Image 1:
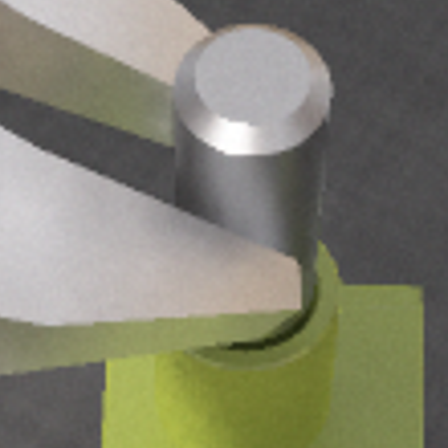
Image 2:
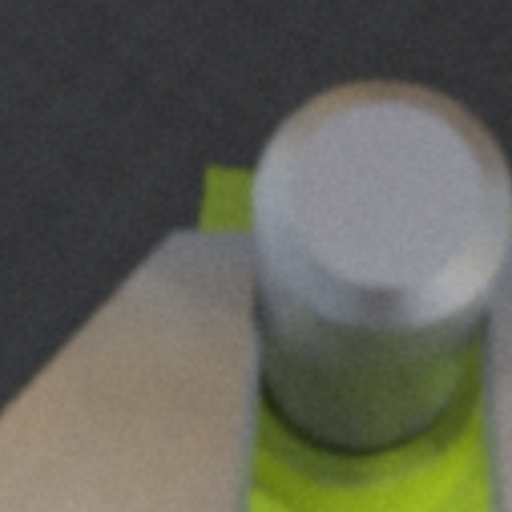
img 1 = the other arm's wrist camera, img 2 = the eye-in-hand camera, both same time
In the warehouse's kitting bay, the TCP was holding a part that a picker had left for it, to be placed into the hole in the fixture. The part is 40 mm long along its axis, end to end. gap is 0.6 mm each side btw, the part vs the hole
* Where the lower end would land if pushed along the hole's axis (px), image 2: (362, 355)
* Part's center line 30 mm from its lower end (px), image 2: (378, 242)
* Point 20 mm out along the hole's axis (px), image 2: (354, 284)
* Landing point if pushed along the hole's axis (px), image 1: (244, 291)
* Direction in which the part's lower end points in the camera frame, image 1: [0.01, 0.44, 0.90]
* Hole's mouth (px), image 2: (355, 352)
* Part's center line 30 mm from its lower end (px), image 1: (250, 135)
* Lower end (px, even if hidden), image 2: (362, 354)

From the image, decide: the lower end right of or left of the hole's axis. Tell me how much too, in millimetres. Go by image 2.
0 mm
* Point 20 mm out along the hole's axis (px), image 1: (248, 182)
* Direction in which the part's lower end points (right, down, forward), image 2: [-0.05, 0.27, 0.96]
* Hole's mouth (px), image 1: (245, 287)

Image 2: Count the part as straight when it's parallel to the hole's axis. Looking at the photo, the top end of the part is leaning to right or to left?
right
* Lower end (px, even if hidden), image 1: (244, 289)
